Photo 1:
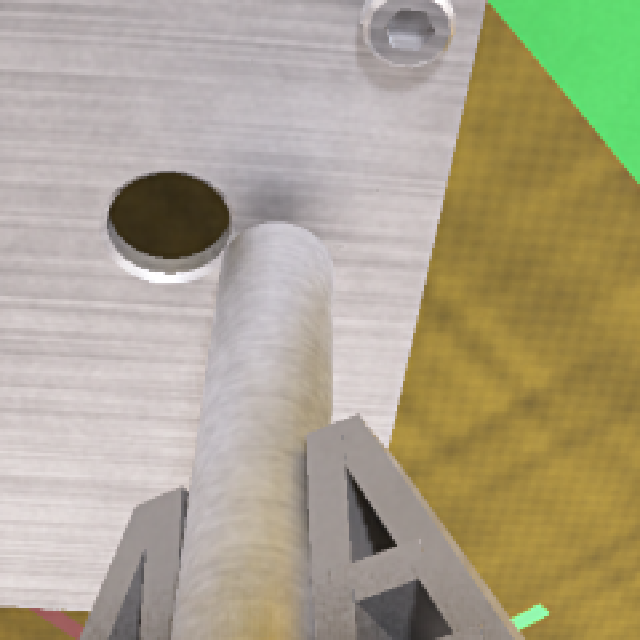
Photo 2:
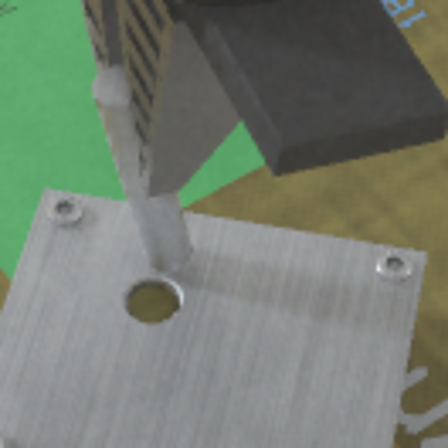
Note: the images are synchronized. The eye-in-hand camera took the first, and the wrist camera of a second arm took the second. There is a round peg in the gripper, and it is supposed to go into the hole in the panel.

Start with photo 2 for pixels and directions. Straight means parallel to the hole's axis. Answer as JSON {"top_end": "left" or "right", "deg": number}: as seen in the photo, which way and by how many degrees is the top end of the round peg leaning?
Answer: {"top_end": "left", "deg": 8}
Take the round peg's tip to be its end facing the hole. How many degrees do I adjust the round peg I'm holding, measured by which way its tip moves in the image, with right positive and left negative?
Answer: -8°
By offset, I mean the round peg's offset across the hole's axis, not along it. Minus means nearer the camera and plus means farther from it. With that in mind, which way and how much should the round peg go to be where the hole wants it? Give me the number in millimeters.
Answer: -8.0 mm
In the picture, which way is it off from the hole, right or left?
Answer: right
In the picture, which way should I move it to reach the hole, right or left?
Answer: left
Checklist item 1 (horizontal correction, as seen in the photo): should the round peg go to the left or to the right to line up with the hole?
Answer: Left
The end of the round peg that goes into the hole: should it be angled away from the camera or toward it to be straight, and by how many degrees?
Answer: Toward the camera, 2°
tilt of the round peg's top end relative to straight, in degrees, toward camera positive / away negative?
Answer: +2°
